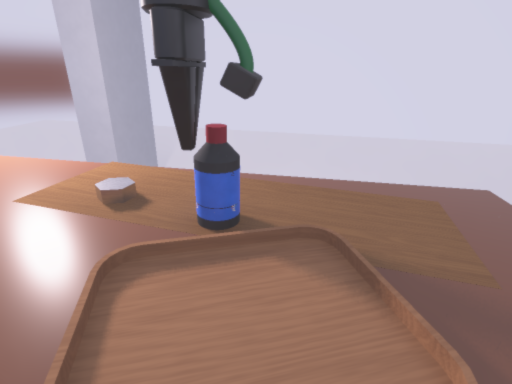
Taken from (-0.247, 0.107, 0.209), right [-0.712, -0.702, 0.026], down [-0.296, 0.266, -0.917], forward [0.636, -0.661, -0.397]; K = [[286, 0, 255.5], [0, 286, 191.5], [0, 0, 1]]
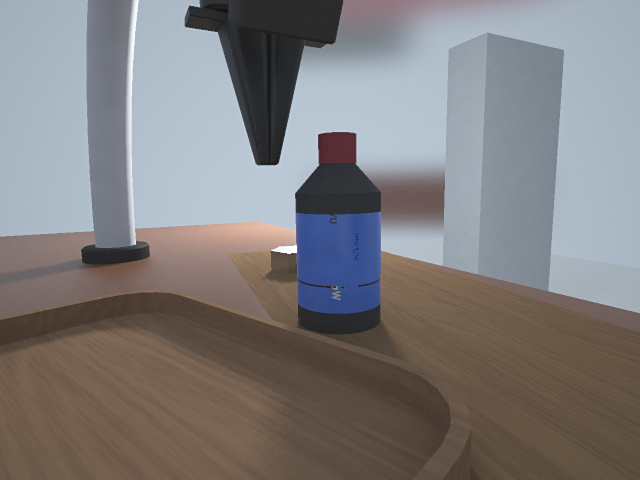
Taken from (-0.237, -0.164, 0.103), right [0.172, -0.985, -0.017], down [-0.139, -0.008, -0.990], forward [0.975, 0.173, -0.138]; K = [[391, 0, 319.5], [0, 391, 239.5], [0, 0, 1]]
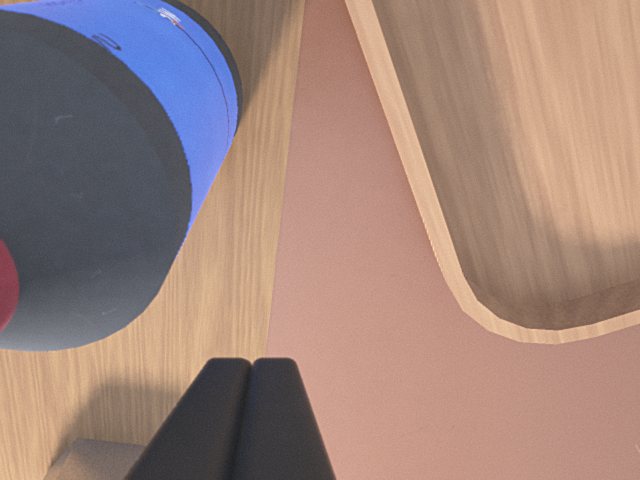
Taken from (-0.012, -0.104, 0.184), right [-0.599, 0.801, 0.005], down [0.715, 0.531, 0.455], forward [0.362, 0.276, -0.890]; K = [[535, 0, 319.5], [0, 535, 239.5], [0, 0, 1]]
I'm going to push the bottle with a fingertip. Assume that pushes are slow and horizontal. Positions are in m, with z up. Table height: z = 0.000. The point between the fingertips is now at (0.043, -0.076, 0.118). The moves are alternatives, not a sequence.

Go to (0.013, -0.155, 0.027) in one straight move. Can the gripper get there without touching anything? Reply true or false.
false

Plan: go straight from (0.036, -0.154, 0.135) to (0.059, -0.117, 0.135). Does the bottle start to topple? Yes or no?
Yes
